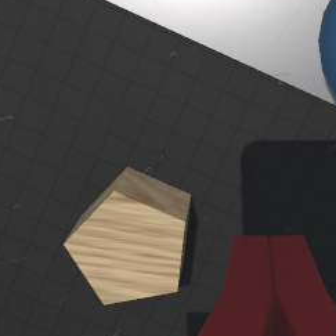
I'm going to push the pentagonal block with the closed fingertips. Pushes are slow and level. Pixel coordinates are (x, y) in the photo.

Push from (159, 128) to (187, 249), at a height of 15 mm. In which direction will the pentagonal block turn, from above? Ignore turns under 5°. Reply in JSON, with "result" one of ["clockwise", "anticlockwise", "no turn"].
{"result": "clockwise"}

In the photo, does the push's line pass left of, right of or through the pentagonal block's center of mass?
Right of it

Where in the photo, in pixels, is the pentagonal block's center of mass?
(135, 235)

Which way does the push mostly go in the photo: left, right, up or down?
down
